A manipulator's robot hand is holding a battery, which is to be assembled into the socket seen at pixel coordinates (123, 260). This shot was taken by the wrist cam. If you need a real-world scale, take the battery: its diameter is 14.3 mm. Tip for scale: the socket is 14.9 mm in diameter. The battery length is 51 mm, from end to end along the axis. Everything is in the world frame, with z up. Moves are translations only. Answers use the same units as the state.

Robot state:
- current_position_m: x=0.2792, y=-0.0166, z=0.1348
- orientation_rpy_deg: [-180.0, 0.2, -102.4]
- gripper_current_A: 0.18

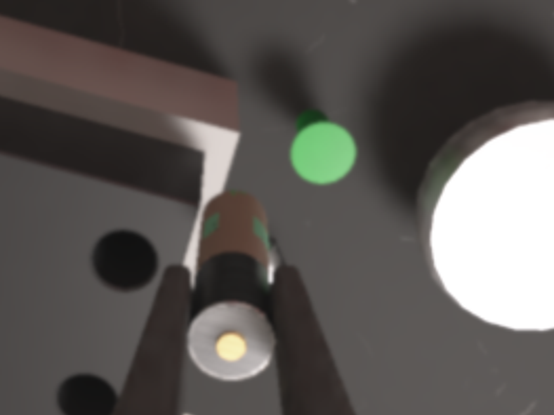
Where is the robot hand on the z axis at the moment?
0.1348

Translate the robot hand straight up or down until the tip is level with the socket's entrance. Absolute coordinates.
x=0.2792, y=-0.0166, z=0.1322

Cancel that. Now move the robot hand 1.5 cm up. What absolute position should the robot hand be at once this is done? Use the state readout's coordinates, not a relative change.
x=0.2792, y=-0.0166, z=0.1498
